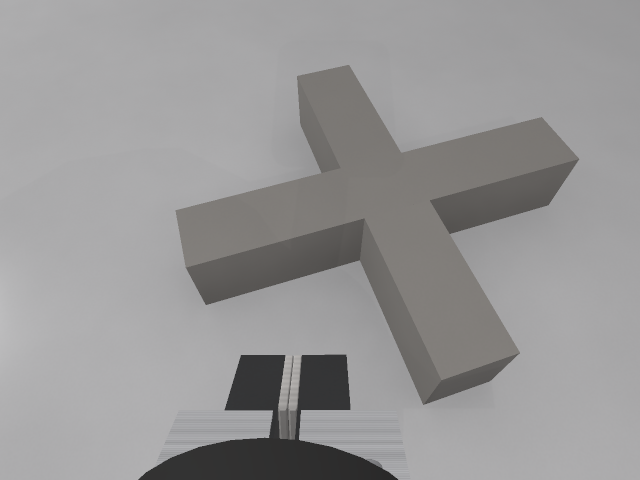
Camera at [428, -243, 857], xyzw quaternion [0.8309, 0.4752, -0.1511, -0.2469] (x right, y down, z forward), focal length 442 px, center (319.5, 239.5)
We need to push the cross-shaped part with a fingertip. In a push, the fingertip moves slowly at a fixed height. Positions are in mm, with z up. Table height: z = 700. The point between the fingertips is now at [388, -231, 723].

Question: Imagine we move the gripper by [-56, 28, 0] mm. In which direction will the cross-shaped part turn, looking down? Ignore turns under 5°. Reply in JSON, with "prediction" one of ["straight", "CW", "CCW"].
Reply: {"prediction": "CW"}

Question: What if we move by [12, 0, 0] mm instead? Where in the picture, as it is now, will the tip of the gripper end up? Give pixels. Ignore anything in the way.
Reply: [313, 407]

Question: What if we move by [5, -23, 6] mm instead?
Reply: [226, 423]

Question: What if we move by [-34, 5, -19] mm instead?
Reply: [266, 304]

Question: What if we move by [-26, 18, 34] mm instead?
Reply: [299, 221]

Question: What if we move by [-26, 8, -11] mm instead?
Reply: [280, 307]
